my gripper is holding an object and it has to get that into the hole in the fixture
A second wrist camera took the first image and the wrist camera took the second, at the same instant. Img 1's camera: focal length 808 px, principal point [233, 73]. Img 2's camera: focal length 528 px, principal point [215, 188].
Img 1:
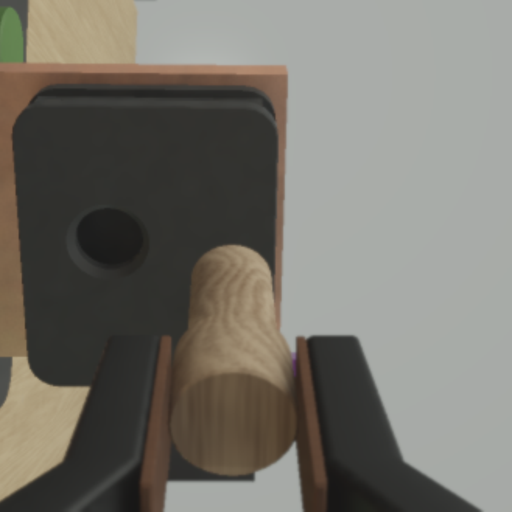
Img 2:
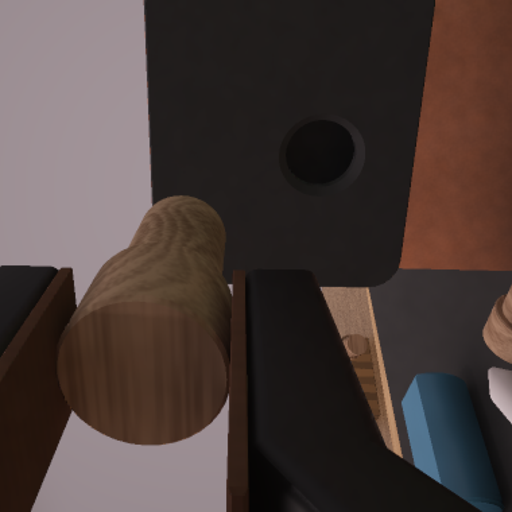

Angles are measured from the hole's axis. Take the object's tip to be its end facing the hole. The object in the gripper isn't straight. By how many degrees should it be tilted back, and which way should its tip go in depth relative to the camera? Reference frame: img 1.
2°, tip away from the camera

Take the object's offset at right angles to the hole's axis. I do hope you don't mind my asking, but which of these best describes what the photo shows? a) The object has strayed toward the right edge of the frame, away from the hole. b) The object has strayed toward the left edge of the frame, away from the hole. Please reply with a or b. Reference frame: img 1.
a

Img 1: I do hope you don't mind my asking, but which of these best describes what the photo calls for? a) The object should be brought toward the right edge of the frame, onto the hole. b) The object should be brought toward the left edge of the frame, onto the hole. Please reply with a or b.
b

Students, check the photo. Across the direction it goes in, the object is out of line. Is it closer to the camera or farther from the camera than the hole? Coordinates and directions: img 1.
Closer

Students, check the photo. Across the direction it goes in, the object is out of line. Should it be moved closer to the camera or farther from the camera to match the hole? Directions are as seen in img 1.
Farther

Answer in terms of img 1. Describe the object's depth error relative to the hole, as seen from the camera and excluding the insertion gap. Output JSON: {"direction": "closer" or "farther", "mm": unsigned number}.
{"direction": "closer", "mm": 11.7}
